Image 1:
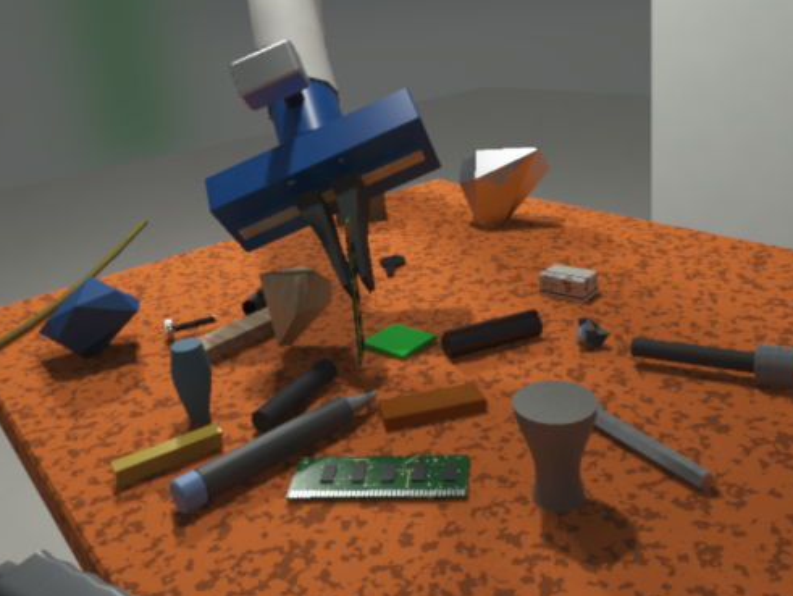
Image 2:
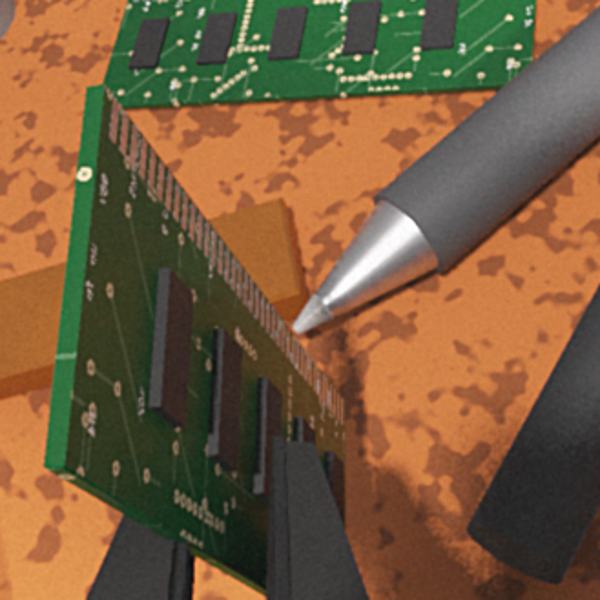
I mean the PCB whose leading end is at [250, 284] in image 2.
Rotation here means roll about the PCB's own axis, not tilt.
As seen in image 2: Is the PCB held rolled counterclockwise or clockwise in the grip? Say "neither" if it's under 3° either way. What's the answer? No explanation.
Counterclockwise

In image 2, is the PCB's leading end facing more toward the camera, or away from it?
Away

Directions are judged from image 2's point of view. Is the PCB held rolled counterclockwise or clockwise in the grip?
Counterclockwise
